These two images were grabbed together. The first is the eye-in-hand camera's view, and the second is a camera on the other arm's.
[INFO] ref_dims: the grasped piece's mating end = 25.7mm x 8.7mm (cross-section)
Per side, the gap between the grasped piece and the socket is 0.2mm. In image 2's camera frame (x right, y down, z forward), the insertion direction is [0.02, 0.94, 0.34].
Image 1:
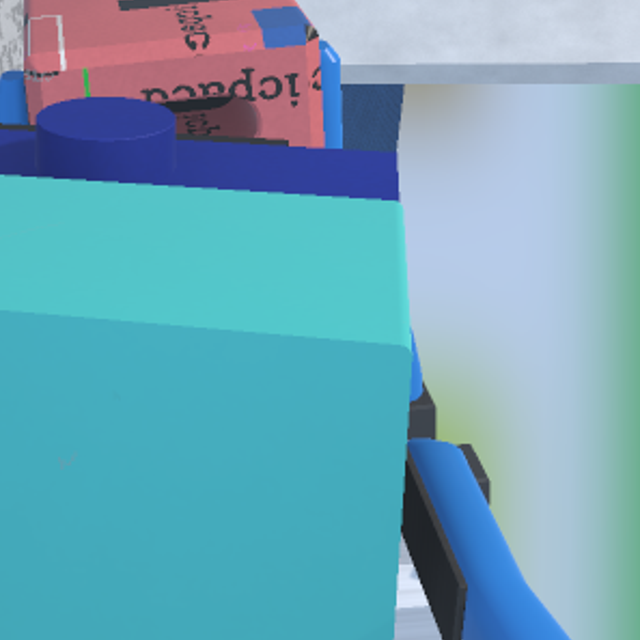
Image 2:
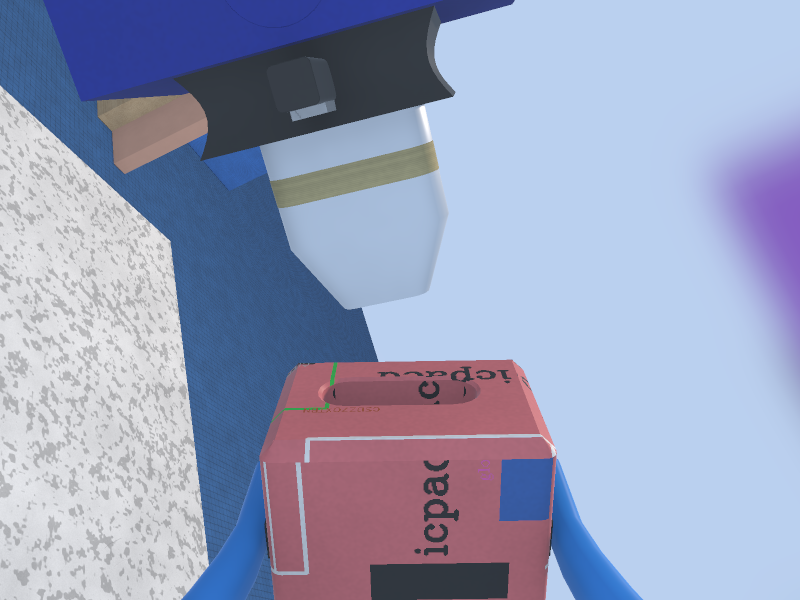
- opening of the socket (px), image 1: (170, 131)
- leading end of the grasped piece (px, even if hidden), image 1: (167, 158)
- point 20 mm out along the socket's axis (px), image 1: (184, 182)
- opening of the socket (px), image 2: (399, 390)
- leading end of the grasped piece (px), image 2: (386, 297)
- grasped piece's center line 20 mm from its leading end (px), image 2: (354, 176)
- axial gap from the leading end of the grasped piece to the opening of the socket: 15.8 mm
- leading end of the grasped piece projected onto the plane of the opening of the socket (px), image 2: (388, 384)
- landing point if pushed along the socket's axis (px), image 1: (157, 120)
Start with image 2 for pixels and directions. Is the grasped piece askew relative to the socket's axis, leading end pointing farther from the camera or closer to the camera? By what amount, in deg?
3 degrees closer
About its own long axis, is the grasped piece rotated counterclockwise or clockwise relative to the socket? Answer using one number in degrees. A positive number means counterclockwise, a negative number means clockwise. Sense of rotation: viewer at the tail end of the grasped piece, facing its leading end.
-5
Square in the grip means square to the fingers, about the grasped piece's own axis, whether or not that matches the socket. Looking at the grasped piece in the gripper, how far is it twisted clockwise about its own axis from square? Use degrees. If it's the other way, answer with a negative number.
0
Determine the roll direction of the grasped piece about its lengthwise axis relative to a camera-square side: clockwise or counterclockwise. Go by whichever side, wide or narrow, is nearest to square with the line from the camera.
clockwise
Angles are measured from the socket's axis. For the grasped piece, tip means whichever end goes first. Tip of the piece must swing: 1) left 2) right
1
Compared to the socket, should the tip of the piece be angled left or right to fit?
Left.
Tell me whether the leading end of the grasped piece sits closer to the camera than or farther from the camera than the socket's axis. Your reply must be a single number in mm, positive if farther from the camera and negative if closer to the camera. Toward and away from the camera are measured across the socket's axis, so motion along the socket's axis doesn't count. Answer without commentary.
2.0
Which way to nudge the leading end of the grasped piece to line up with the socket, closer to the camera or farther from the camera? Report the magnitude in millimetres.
2.0 mm closer
